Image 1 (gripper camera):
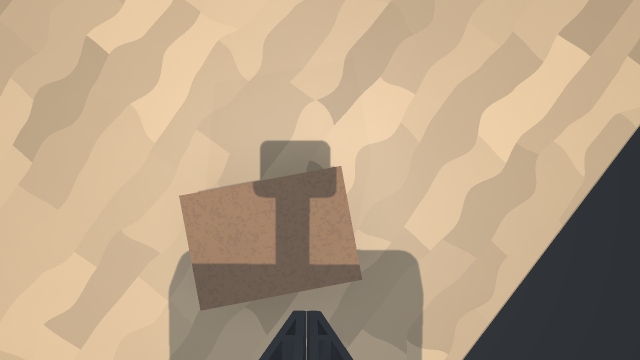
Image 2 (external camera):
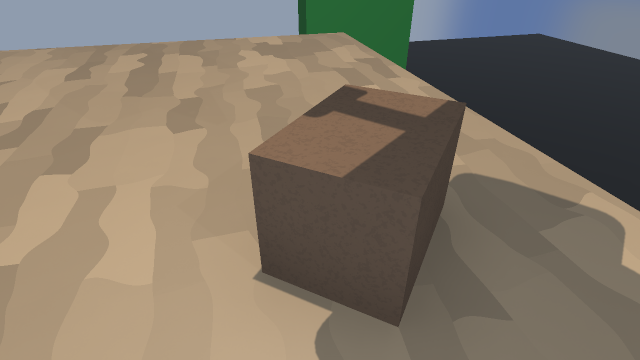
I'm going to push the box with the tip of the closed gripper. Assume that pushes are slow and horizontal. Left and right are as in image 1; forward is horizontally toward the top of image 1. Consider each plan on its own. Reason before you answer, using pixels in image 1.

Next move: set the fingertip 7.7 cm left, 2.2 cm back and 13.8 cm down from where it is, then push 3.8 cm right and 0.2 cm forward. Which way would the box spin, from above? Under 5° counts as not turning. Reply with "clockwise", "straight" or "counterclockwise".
Center of mass: (275, 231)
Path: (190, 287) to (248, 283)
Looking along the push, its line passes 3.6 cm right of the center of mass.
Pushing on the right turns it counterclockwise.
Answer: counterclockwise

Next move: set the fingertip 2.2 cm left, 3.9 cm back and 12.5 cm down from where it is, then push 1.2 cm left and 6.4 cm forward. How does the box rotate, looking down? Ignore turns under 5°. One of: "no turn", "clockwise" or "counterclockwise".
Center of mass: (275, 231)
Path: (272, 318) to (254, 217)
Looking along the push, its line passes 1.2 cm left of the center of mass.
Pushing on the left turns it clockwise.
Answer: clockwise

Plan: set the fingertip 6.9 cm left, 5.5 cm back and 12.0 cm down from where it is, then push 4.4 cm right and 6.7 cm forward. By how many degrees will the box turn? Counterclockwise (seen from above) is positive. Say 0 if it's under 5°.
Center of mass: (275, 231)
Path: (197, 346) to (267, 238)
Looking along the push, its line passes 0.1 cm left of the center of mass.
The fingertip meets that side 44° from head-on, so it slides along it, and the force ends up left of the center of mass.
That turns it clockwise.
Answer: -11
